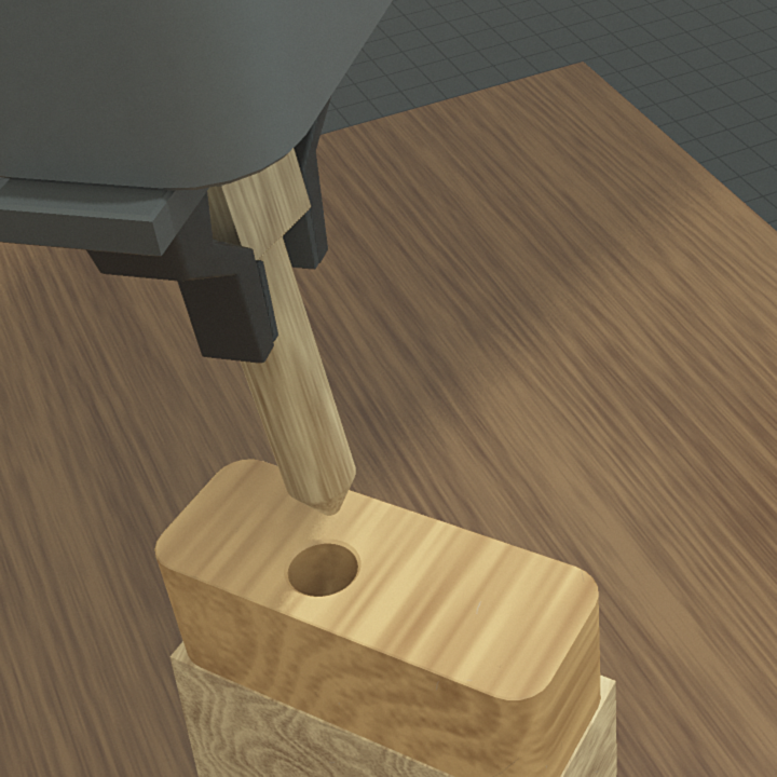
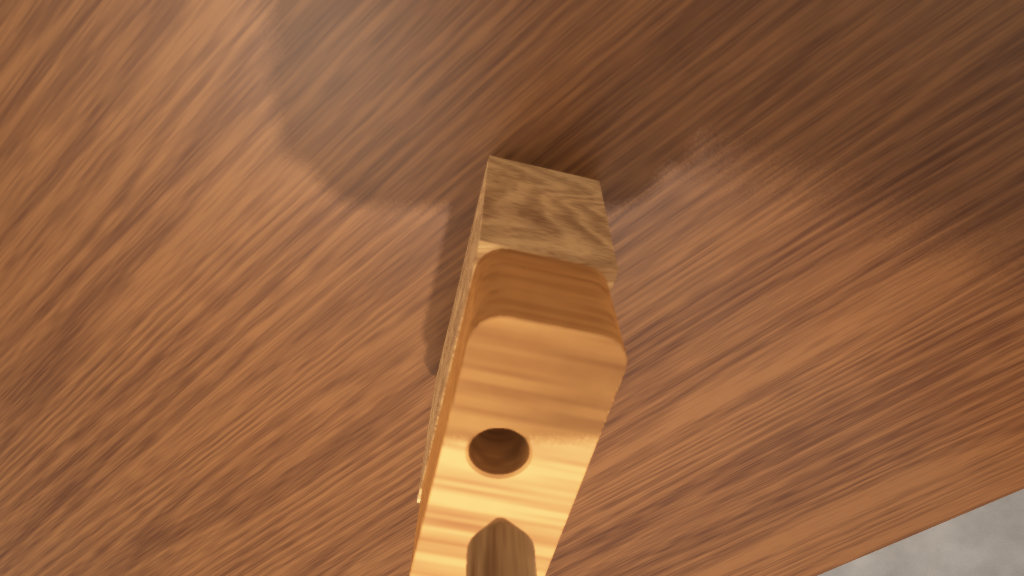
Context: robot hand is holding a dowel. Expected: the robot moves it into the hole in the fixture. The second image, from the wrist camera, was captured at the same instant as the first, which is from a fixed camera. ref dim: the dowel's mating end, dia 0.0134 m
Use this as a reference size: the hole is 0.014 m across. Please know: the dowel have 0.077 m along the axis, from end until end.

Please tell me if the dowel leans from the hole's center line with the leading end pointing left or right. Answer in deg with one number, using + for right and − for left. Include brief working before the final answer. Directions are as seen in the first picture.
Leading end at [331, 509]
50 mm back along its center line: [257, 291]
If it were straight, that would be at [289, 296]
The difference has a component of 30.4 px left
At about 6.03 px/mm, that's 30.4 / 6.03 = 5.0 mm
Its tail end leans asin(5.0 / 50) = 6° that way, so its leading end points right
=> 6
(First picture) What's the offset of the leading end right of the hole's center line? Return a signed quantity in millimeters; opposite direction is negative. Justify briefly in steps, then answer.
Leading end at [331, 509], hole at [322, 567]
Gap along the axis ≈ 16.6 mm
Pushed straight in, it lands at [343, 568]
Its miss has a component of 20.0 px right
Scale that way ≈ 5.11 px/mm
Offset = 20.0 / 5.11 = 3.9 mm
=> 3.9
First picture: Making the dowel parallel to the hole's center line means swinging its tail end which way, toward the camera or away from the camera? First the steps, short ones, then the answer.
If it were straight, the dowel would be seen about 46° from end-on
It's seen about 50° from end-on
Its tail end leans 50 - 46 = 4° away from the camera, so its leading end points toward the camera
=> Toward
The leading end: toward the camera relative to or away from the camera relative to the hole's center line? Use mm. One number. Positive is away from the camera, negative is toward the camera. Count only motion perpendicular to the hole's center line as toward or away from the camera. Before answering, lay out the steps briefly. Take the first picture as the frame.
The first picture: leading end at [331, 509], hole at [322, 567]
The second picture: leading end at [500, 524], hole at [498, 453]
Let g be the gap along the axis, d the offset away from the first picture's camera, and s the offset to the right in the first picture
s ≈ 3.9 mm
In the first picture it looks 10.3 mm out along the axis: 0.69 g + 0.73 d - 0.01 s = 10.3
In the second picture it looks 14.2 mm out along the axis: 0.67 g - 0.35 d + 0.65 s = 14.2
Solving: g = 16.6 mm, d = -1.5 mm
=> -1.5
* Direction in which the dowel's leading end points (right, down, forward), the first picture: [0.22, 0.78, 0.59]
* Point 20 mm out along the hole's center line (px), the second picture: [497, 522]
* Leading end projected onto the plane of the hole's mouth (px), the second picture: [501, 467]
